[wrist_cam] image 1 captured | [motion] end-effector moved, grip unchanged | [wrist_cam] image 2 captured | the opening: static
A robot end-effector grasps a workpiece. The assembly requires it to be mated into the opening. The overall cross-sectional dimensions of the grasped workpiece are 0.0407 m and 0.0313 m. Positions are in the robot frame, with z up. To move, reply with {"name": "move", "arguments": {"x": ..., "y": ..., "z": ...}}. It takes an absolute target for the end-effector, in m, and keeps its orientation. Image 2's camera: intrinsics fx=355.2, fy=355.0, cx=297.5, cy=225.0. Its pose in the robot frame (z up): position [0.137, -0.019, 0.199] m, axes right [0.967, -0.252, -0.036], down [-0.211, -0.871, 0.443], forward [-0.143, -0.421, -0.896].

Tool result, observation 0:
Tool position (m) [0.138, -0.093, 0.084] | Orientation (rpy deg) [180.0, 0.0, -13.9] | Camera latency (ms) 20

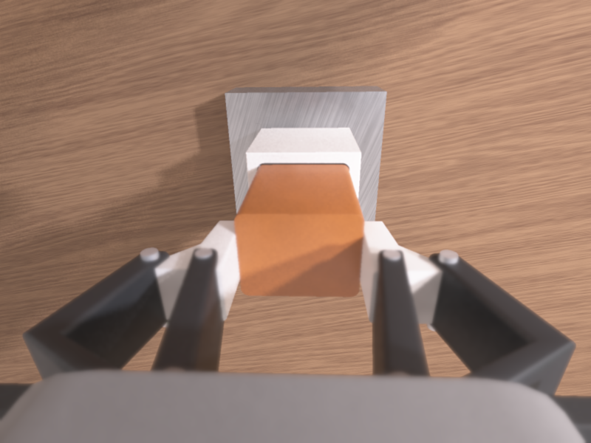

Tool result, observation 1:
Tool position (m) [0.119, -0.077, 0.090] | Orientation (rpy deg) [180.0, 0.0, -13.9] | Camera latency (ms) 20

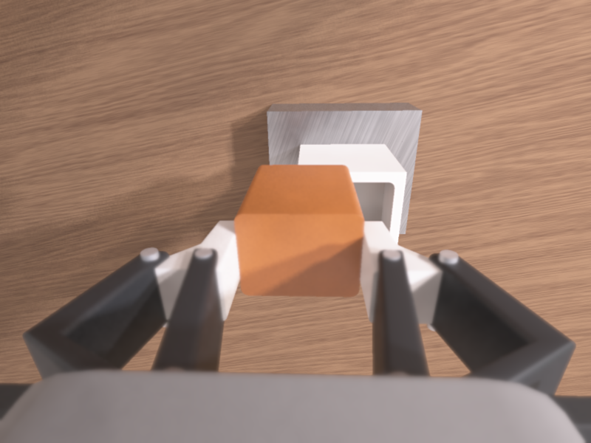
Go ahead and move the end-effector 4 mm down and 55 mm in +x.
{"name": "move", "arguments": {"x": 0.174, "y": -0.077, "z": 0.086}}
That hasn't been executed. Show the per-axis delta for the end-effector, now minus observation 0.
[-0.019, 0.016, 0.006]
